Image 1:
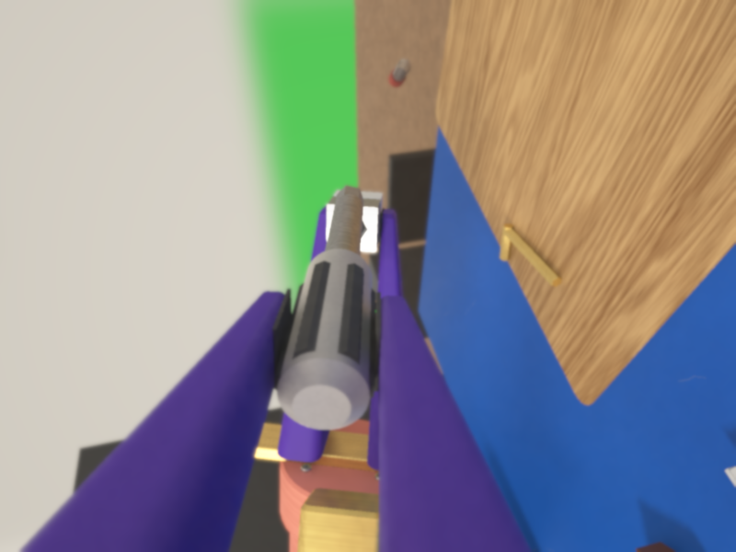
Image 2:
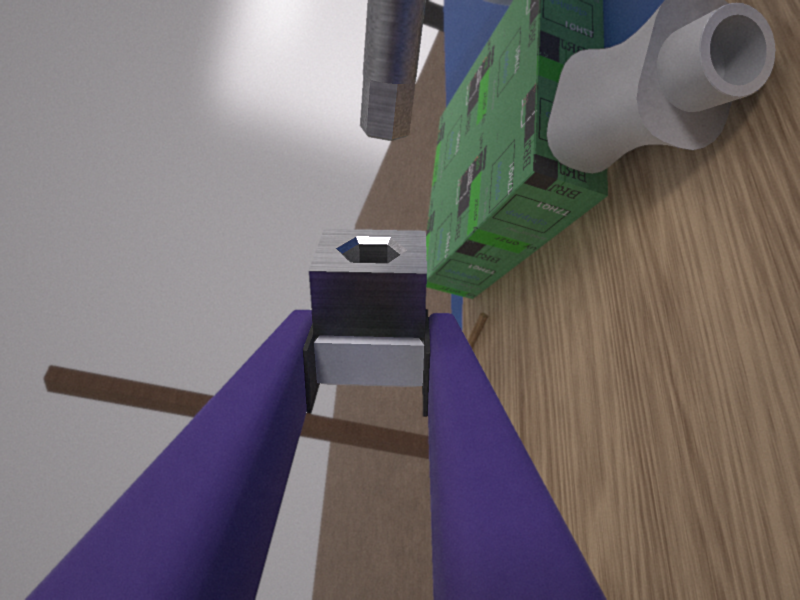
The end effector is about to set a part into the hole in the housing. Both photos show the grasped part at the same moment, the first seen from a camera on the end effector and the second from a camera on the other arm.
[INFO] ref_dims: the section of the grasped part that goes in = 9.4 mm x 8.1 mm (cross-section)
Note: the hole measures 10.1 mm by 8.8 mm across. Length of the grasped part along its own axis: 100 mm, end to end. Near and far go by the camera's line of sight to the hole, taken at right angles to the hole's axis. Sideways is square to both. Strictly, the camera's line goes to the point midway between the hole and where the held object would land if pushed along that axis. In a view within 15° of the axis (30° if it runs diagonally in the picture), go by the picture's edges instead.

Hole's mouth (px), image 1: (351, 228)
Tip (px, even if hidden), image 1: (350, 197)
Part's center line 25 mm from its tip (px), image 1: (346, 226)
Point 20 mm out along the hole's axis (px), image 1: (343, 246)
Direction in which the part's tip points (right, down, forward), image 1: [0.02, -0.47, 0.88]
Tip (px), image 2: (384, 133)
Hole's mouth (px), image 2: (371, 249)
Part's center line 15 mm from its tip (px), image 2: (392, 45)
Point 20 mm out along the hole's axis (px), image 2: (369, 131)
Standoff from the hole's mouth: 16 mm
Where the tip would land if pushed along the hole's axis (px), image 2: (384, 214)
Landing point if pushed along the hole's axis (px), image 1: (356, 186)
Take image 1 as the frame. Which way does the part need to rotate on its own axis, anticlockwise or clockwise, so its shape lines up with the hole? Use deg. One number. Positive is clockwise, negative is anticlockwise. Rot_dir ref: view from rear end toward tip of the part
-11
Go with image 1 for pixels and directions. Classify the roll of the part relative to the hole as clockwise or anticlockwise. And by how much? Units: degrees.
11° clockwise
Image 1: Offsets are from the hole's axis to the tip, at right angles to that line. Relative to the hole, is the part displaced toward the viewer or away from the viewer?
Toward the viewer
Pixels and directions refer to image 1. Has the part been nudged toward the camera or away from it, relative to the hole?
Toward it
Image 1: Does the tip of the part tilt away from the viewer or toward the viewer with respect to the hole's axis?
Toward
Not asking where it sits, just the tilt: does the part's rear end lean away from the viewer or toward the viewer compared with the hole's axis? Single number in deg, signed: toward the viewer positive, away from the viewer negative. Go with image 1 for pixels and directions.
-2
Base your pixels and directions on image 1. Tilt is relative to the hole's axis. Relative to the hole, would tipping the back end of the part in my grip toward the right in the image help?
No
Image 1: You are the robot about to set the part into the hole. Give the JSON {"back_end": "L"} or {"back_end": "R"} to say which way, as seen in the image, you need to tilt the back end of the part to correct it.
{"back_end": "L"}
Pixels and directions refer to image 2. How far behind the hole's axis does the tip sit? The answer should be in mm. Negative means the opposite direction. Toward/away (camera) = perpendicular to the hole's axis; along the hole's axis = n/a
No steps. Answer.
16
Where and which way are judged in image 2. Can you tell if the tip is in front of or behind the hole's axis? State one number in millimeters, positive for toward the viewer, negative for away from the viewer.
-16
